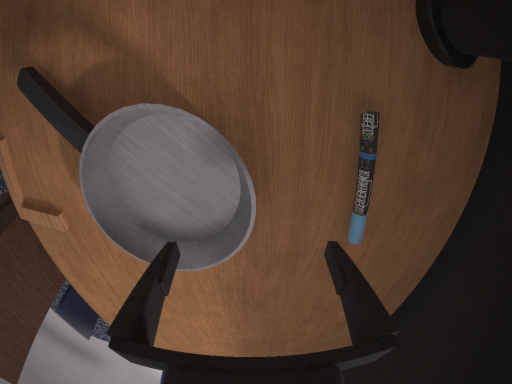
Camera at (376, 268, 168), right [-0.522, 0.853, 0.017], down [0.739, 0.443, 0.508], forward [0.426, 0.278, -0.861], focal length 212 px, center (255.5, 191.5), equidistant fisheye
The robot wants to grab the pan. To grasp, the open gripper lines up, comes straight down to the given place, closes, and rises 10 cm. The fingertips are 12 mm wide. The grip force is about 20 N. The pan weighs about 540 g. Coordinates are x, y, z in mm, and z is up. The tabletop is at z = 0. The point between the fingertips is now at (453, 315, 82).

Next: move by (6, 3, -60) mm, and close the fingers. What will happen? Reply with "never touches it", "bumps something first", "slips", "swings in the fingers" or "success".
swings in the fingers

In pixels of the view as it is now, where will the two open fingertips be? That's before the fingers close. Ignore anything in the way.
(198, 202) and (303, 202)

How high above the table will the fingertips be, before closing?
22 mm
